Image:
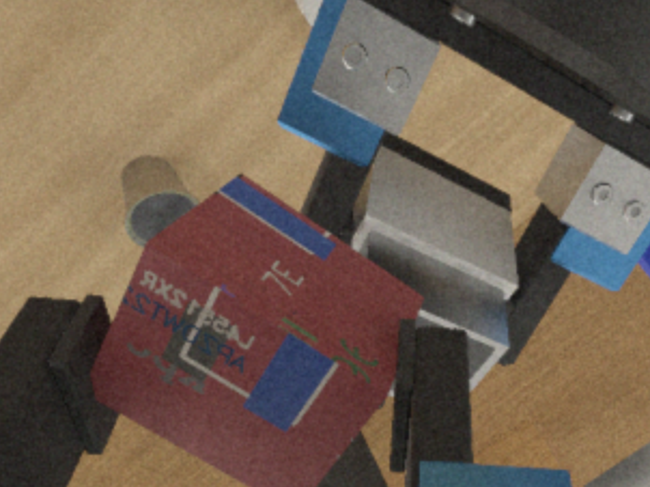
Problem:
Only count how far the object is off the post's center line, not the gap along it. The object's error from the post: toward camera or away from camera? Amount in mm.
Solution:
Toward camera, 15.8 mm.
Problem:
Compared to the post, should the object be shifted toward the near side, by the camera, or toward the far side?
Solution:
Toward the far side, 15.8 mm.
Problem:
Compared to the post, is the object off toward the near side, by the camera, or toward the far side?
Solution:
Toward the near side, 15.8 mm.
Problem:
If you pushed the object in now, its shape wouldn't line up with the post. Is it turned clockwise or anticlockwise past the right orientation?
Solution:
It's turned clockwise past it.
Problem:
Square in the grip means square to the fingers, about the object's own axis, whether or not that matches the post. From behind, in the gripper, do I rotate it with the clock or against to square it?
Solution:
against
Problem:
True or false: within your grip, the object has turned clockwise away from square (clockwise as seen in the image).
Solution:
True
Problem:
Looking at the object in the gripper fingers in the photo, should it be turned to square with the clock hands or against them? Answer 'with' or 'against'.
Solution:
against
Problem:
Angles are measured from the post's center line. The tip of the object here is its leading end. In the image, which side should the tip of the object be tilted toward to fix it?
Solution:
Left
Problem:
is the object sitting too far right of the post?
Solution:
no
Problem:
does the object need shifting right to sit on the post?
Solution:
yes
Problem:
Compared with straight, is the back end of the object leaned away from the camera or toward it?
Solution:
Toward the camera
